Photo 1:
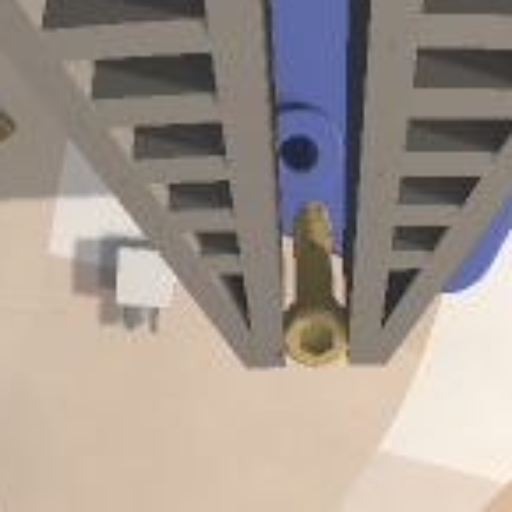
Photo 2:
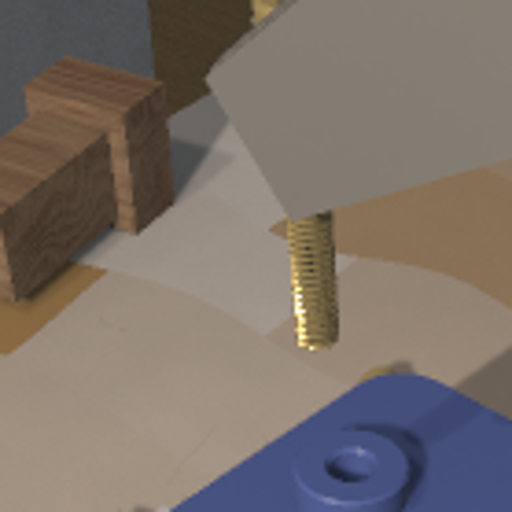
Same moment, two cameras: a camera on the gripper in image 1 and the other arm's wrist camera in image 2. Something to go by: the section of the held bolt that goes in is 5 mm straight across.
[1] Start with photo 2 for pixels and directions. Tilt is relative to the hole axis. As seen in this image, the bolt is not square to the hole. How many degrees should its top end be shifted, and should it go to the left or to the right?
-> 4 degrees, to the right

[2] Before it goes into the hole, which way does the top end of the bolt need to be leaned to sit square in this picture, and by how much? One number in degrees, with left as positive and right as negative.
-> -4°

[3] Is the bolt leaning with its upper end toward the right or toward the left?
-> Its upper end is leaning toward the left.

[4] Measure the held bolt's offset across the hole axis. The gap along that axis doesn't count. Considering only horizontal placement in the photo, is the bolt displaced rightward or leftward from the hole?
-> It's displaced leftward.

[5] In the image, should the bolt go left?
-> No
